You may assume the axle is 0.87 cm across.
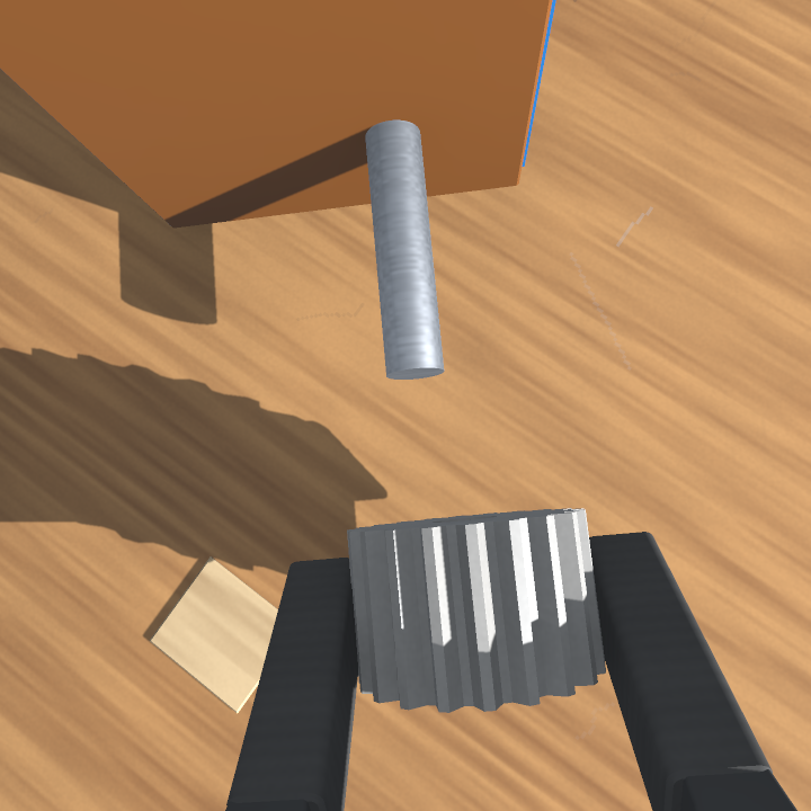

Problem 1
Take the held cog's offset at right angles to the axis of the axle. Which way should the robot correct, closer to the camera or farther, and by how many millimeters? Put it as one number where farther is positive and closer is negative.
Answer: +3.9 mm
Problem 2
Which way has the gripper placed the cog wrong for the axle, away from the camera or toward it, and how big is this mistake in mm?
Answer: Toward the camera, 3.9 mm.
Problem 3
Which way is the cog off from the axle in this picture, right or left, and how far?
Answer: Right, 5.0 mm
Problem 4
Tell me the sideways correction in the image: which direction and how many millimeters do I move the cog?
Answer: Left, 5.0 mm
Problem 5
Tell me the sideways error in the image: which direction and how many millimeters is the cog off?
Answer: Right, 5.0 mm
